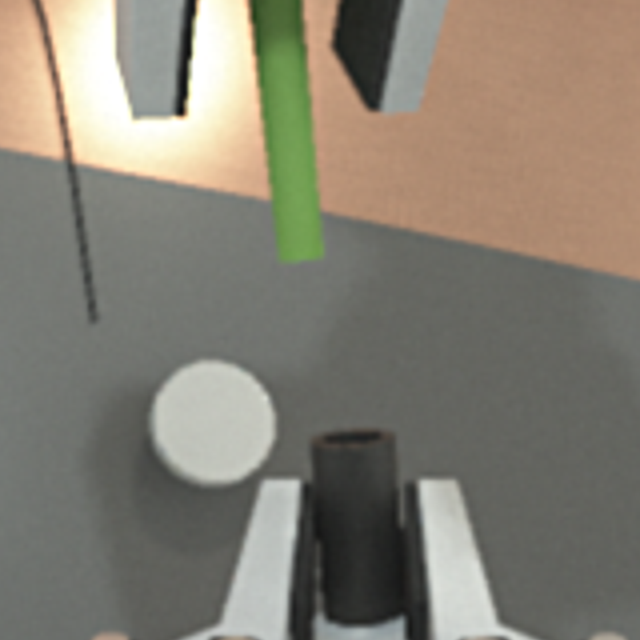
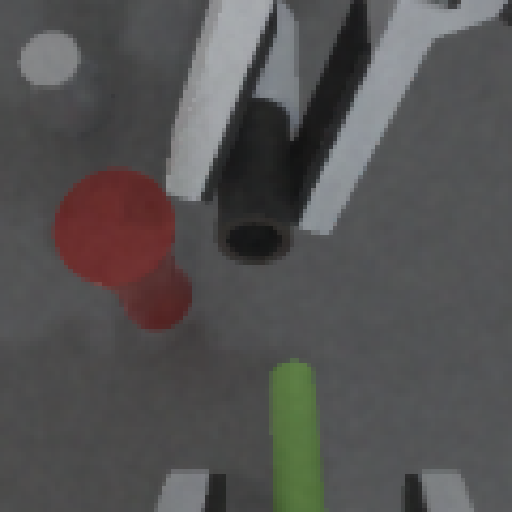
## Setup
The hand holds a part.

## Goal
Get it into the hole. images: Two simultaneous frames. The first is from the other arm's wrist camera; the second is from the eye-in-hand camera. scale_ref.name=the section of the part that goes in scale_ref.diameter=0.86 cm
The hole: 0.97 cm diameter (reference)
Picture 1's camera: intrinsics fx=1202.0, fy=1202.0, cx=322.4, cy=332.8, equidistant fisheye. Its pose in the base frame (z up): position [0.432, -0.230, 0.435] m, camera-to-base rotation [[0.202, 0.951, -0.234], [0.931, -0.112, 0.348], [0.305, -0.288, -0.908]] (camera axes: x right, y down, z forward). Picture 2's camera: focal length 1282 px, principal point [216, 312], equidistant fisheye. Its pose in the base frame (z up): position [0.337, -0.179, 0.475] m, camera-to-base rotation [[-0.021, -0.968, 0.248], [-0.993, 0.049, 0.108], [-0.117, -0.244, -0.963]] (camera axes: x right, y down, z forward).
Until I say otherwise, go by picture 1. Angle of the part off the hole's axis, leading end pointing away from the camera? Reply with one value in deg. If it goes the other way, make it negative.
1

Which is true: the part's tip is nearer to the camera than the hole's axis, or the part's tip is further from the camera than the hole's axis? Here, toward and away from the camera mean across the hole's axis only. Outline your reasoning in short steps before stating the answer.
Picture 1: leading end at [301, 259], hole at [352, 437]
Picture 2: leading end at [292, 373], hole at [254, 240]
Let g be the gap along the axis, d the offset away from picture 1's camera, and s the offset to the right in picture 1
s ≈ -5.9 mm
In picture 1 it looks 27.4 mm out along the axis: 0.98 g + 0.22 d = 27.4
In picture 2 it looks 21.4 mm out along the axis: 0.77 g + 0.62 d - 0.17 s = 21.4
Solving: g = 28.5 mm, d = -2.5 mm
So: nearer

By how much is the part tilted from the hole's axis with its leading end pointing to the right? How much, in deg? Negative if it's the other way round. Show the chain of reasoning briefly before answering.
Leading end at [301, 259]
30 mm back along its center line: [281, 61]
If it were straight, that would be at [287, 61]
The difference has a component of 6.3 px to the left
At about 6.66 px/mm, that's 6.3 / 6.66 = 0.9 mm
Its rear end leans asin(0.9 / 30) = 2° that way, so its leading end points to the right
So: 2

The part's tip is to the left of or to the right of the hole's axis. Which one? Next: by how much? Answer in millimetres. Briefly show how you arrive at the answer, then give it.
Leading end at [301, 259], hole at [352, 437]
Gap along the axis ≈ 28.7 mm
Pushed straight in, it lands at [314, 444]
Its miss has a component of 38.1 px to the left
Scale that way ≈ 6.43 px/mm
Offset = 38.1 / 6.43 = 5.9 mm
So: left, 5.9 mm

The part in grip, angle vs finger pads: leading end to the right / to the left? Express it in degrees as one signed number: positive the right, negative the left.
3
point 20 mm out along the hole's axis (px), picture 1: [344, 311]
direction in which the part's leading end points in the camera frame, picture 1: [0.10, 0.98, 0.14]
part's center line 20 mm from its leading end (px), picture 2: [297, 481]
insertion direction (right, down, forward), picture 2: [0.03, -0.80, 0.60]
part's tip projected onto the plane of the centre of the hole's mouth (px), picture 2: [290, 237]
